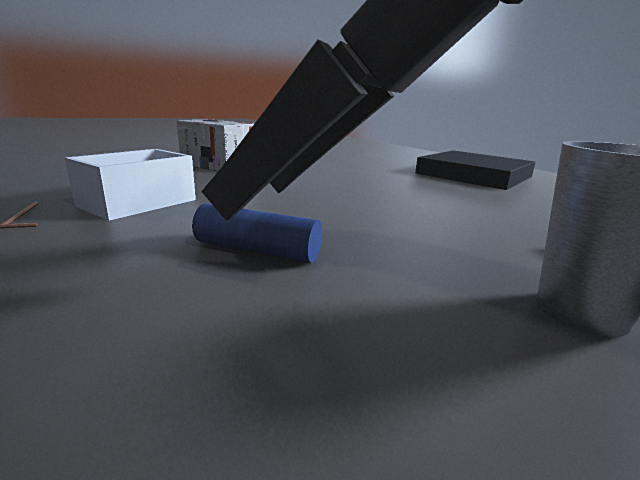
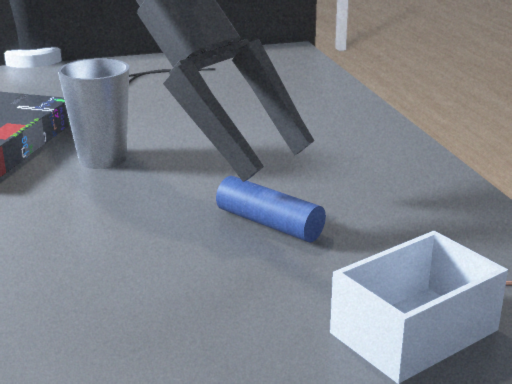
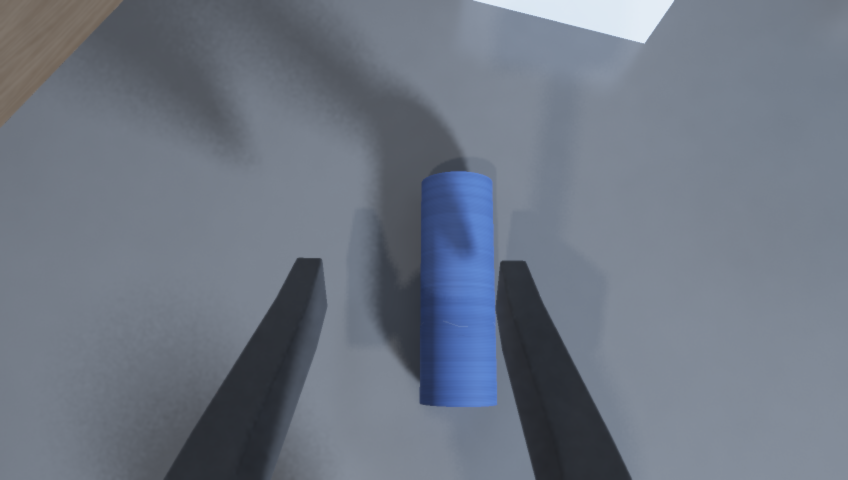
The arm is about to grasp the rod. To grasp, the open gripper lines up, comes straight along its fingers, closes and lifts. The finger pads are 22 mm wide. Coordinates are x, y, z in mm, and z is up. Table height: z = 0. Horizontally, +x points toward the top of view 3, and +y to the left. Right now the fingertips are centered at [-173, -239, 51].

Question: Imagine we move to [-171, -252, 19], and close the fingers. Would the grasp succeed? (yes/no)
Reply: yes
